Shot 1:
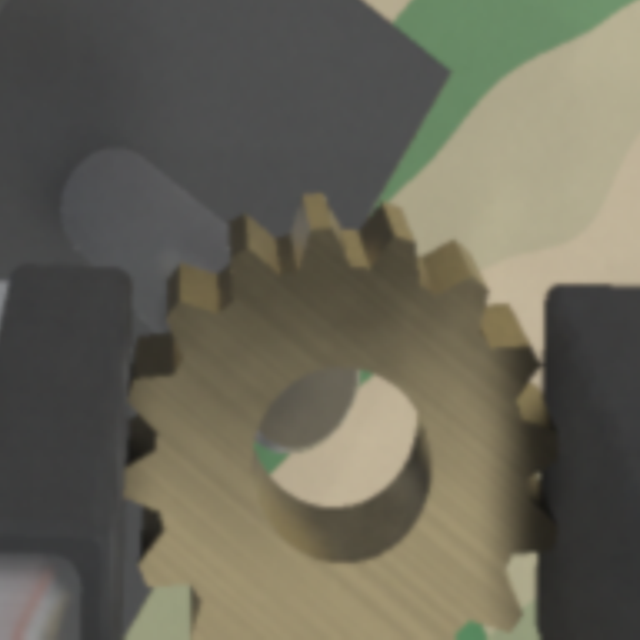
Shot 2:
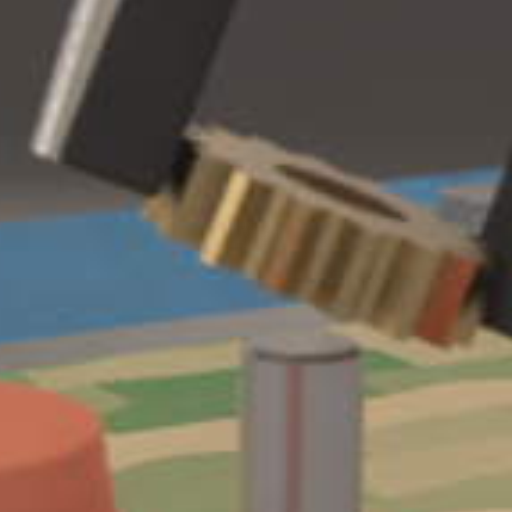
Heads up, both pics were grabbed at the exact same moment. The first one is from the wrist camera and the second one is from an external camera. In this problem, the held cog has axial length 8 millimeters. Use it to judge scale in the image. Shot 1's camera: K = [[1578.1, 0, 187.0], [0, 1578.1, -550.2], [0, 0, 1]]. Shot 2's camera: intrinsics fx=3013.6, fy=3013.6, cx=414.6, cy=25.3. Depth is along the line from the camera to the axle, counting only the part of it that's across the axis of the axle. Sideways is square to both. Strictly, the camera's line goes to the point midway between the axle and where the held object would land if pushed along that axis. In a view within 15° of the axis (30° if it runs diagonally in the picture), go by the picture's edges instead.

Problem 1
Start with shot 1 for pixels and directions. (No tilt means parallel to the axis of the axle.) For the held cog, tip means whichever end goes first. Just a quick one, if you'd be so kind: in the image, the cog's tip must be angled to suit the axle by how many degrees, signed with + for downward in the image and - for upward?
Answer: +14°
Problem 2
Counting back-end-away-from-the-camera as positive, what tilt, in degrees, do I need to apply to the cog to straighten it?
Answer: 16 degrees
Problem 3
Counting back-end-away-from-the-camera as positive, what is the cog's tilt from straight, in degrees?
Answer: -16 degrees
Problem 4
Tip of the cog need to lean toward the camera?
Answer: Yes
